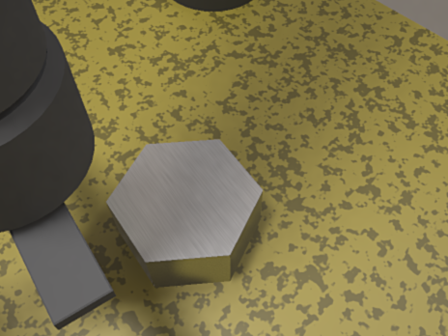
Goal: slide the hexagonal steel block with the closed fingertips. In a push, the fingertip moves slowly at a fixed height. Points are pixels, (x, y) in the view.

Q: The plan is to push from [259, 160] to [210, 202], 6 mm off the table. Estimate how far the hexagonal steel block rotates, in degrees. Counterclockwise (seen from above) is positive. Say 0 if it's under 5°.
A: 0
